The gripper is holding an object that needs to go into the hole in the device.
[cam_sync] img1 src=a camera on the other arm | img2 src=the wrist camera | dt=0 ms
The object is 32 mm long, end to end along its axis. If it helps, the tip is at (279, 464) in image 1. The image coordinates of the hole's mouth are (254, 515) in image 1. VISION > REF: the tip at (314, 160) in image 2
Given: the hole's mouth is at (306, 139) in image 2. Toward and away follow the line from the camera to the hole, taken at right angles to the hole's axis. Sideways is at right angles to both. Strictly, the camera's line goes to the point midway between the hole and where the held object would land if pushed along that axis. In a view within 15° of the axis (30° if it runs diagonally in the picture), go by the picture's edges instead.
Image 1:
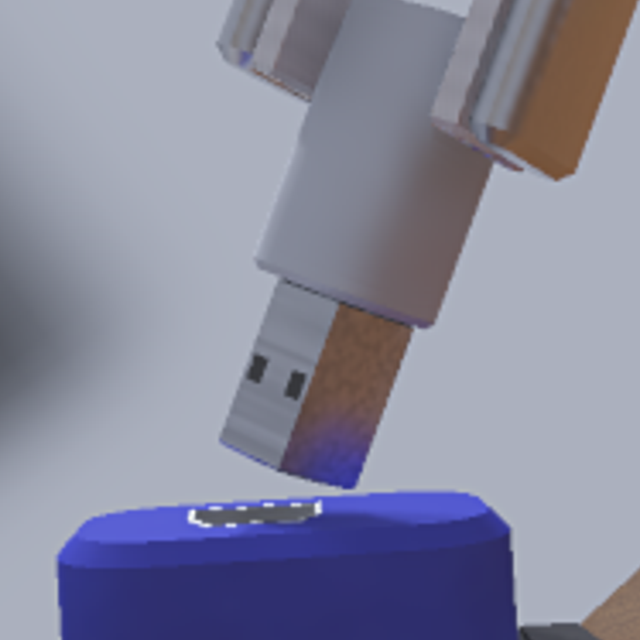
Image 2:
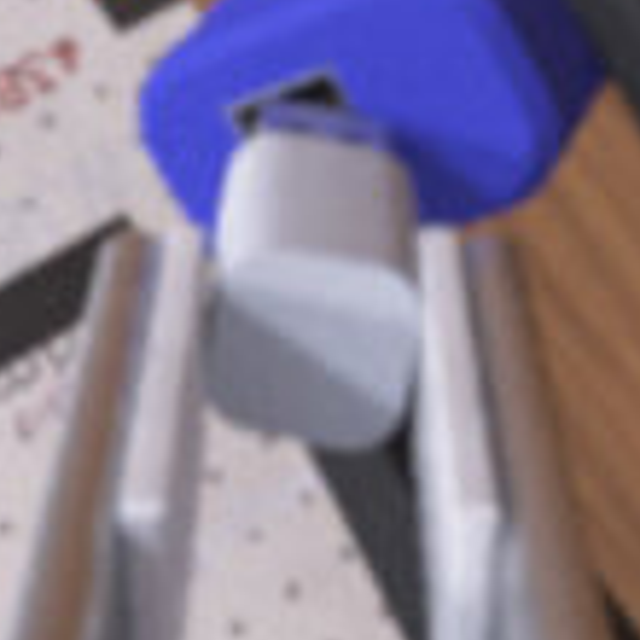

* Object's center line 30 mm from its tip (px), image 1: (432, 51)
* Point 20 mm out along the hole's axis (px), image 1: (236, 222)
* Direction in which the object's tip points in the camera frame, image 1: [-0.35, 0.94, -0.01]
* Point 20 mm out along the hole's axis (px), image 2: (185, 289)
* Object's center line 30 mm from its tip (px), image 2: (312, 336)
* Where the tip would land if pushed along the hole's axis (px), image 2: (332, 136)
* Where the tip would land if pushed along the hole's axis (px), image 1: (283, 514)

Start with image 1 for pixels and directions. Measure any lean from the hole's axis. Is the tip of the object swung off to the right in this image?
No.

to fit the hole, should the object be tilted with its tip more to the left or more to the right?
right

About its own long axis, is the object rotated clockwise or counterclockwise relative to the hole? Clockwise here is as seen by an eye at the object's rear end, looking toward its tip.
Clockwise

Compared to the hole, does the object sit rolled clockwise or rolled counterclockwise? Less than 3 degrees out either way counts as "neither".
Clockwise

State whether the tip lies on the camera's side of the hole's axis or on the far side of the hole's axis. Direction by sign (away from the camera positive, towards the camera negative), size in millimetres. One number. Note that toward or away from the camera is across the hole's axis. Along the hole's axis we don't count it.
-0.5

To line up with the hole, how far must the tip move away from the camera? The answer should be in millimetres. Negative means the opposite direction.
+0.5
